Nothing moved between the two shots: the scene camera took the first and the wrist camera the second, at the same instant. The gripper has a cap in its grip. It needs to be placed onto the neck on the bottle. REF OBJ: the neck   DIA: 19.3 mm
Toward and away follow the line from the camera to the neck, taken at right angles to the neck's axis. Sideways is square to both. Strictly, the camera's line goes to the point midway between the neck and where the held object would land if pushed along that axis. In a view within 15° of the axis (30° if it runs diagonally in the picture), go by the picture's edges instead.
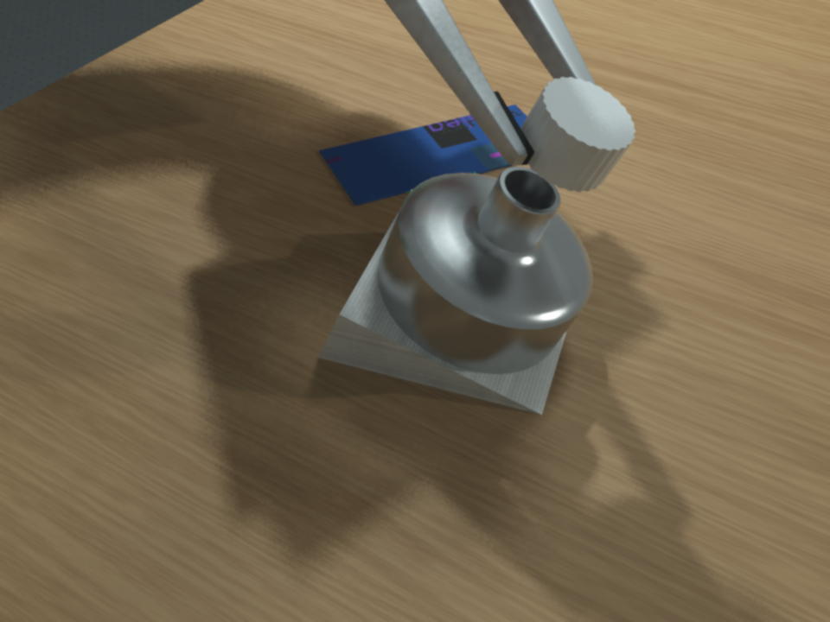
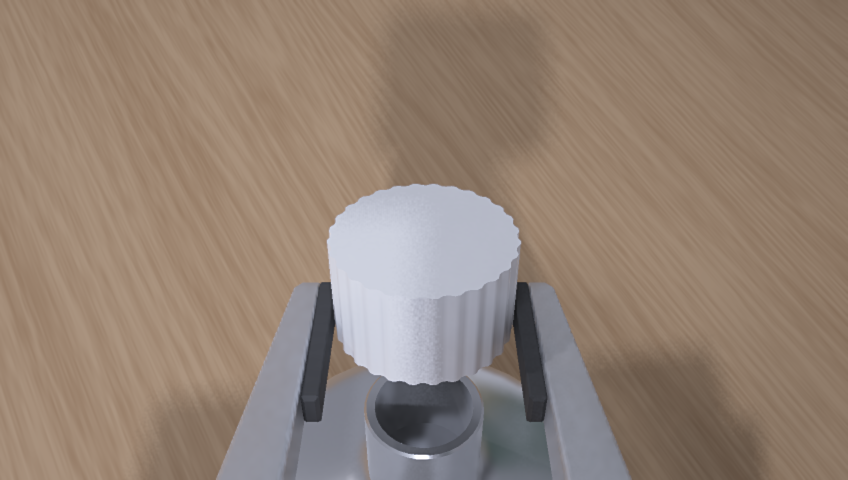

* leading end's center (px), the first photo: [561, 155]
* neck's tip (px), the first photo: [530, 189]
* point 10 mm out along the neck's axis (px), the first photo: [545, 163]
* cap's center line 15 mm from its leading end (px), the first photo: [588, 113]
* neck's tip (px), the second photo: [424, 405]
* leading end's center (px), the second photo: [424, 318]
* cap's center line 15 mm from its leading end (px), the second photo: [424, 238]
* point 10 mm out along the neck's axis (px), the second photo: [424, 364]
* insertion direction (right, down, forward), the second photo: [0.00, 0.76, 0.64]
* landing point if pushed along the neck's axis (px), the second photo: [423, 387]
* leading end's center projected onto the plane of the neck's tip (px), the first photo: [536, 198]

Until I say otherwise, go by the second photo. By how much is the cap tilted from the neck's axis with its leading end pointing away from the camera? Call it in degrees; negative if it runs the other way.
-3.4

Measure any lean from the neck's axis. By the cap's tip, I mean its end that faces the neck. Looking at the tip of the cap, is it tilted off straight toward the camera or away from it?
Toward

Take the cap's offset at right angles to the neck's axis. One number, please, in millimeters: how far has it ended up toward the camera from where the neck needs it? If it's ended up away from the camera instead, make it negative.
-3.6 mm

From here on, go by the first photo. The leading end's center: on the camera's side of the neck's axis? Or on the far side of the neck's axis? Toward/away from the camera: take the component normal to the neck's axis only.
camera's side

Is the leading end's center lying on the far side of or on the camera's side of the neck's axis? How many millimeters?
camera's side, 2.3 mm

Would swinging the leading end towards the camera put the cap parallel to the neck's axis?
yes

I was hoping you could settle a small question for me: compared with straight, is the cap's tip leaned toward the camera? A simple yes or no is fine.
No
